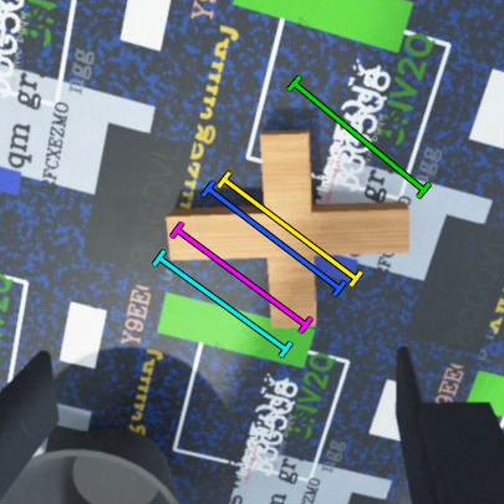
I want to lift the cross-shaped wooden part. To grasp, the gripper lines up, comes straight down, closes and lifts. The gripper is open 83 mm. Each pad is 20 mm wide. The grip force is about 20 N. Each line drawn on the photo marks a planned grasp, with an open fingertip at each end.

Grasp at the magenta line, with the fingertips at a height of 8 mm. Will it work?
No
